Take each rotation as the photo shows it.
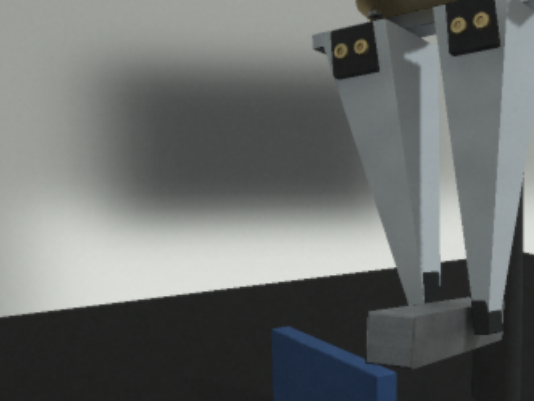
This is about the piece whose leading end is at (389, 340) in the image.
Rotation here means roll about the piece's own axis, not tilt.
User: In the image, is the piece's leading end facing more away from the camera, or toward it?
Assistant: toward
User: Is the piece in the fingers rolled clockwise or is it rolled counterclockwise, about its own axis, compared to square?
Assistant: clockwise
